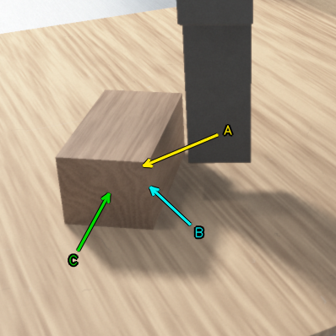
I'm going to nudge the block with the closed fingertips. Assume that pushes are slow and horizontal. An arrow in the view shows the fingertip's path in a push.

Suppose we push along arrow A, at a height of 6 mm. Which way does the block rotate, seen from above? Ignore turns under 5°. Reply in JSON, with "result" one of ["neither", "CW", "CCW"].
{"result": "CCW"}
